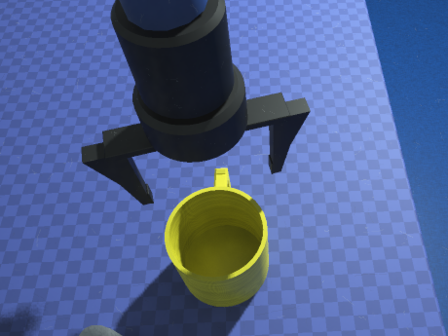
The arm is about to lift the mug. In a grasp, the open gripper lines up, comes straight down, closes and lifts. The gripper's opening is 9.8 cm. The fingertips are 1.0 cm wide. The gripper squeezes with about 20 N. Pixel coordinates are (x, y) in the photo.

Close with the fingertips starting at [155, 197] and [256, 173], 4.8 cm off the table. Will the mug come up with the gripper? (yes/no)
yes
